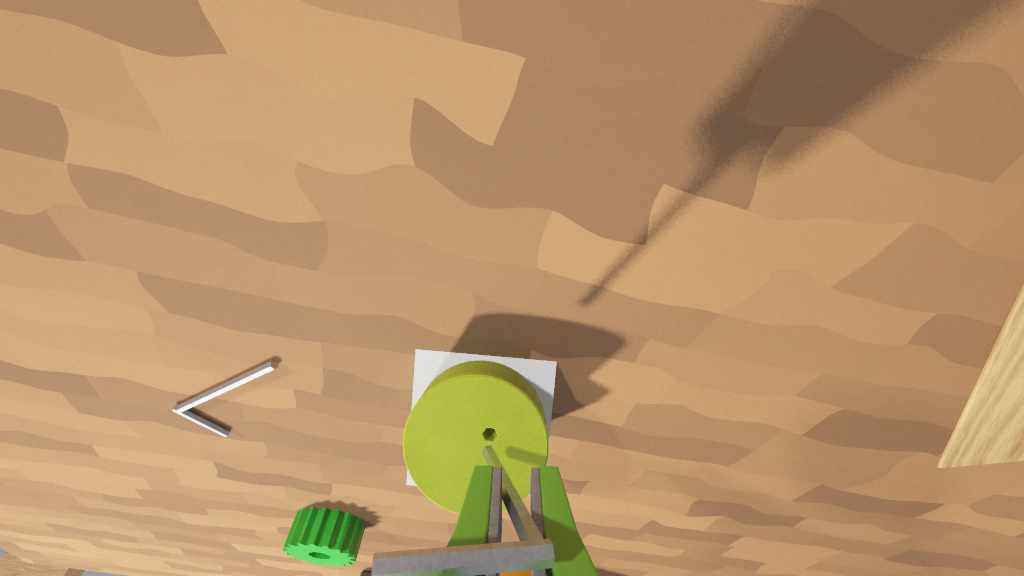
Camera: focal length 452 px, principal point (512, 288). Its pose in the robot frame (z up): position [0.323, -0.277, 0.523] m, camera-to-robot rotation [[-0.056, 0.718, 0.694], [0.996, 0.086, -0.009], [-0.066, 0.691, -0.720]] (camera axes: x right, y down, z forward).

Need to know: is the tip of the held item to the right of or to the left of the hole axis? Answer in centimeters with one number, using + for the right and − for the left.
0.02

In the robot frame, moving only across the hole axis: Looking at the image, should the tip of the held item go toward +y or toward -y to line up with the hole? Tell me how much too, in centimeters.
0.01 cm -y

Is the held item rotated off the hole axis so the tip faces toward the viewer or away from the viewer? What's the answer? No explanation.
Away

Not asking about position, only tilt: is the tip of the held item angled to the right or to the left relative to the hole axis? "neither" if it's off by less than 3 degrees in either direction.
Left

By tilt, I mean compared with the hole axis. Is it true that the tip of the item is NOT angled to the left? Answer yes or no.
no

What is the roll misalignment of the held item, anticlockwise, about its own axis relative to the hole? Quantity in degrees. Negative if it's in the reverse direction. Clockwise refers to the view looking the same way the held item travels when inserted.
5

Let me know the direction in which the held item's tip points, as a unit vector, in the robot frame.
[0.78, -0.16, -0.60]

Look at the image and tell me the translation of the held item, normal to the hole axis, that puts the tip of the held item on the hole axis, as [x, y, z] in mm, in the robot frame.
[-1.1, -0.1, -0.9]

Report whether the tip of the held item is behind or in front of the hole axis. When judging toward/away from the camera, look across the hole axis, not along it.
Behind

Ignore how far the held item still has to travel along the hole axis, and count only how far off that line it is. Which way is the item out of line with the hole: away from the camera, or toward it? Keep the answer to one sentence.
It is out of line away from the camera.

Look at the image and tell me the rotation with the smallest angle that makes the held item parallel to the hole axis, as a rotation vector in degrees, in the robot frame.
[7, 13, 6]
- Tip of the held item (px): (488, 451)
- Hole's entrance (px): (490, 434)
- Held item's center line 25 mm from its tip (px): (499, 474)
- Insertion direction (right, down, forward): [0.02, -0.08, 1.00]
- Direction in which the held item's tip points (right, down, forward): [-0.16, 0.13, 0.98]
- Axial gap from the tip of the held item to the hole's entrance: 0.93 cm
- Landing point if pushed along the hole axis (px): (490, 438)
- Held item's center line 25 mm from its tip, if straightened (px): (481, 496)
